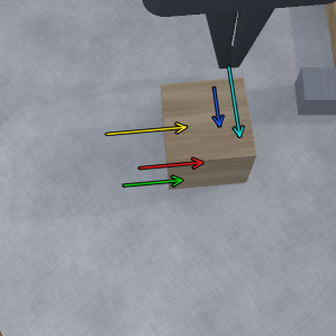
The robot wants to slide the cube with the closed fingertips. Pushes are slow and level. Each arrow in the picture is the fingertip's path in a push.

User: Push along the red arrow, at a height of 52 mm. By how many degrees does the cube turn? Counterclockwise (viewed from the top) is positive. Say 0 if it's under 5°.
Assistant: 33
